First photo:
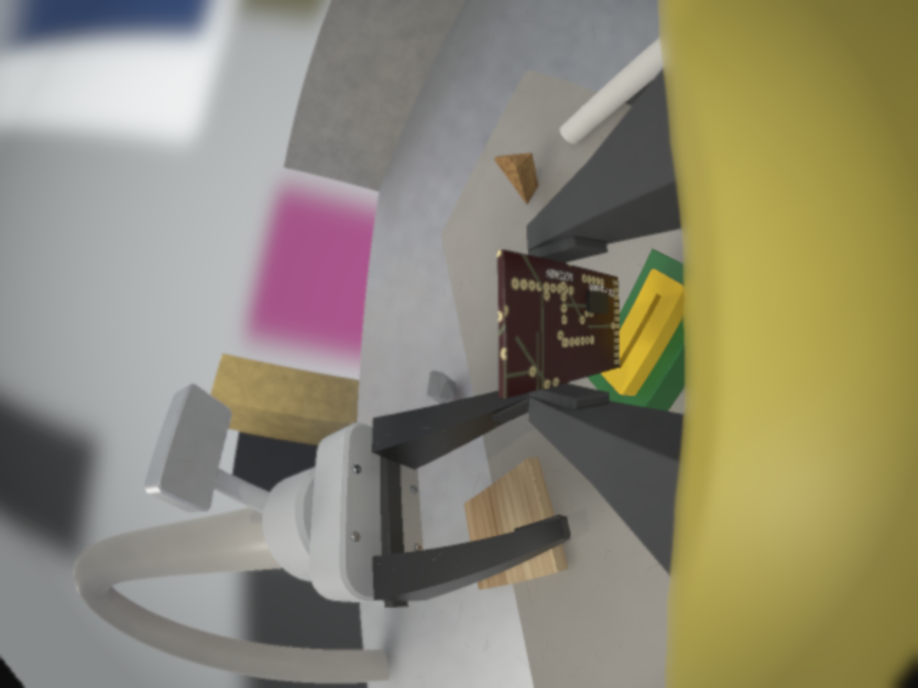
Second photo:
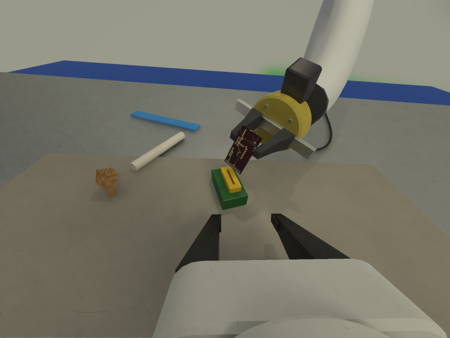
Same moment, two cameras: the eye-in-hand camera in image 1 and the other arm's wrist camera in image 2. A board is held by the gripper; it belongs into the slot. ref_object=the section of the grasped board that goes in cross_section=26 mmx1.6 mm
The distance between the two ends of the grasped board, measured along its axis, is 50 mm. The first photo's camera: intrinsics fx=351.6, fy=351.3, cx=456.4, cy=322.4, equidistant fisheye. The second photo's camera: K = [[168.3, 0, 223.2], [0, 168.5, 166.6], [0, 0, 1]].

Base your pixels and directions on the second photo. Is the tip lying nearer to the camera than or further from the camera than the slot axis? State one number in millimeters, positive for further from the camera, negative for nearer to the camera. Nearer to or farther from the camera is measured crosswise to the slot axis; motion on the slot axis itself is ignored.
+2
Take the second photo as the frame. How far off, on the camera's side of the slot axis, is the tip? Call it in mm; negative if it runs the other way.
-2
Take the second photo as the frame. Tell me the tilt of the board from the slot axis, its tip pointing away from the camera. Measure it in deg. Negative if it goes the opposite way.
-7
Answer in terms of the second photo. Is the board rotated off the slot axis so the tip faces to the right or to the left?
left
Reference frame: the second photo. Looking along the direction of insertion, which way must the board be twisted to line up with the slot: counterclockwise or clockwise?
clockwise
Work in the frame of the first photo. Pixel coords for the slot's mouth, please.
[638, 331]
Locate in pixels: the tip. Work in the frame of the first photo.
[617, 322]
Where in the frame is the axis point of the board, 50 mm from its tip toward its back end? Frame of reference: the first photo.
[502, 323]
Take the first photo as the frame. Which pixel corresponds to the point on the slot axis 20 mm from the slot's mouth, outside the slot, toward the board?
[597, 318]
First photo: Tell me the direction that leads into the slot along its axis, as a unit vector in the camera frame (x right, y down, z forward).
[0.90, 0.20, 0.39]
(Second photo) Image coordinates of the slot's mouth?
[230, 176]
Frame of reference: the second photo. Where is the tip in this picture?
[232, 167]
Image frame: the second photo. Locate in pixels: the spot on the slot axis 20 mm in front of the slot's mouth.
[231, 164]
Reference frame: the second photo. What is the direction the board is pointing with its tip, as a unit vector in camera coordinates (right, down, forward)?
[-0.39, 0.75, 0.54]
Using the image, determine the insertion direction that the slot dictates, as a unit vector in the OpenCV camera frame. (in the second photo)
[-0.04, 0.76, 0.65]
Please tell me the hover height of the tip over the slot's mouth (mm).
13 mm
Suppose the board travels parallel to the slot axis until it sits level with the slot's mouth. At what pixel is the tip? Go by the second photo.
[231, 175]
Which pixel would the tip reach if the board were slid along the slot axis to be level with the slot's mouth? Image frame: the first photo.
[643, 330]
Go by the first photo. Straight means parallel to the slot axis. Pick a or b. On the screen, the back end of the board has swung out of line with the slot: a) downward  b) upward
a
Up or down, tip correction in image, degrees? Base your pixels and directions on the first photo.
Down 7°
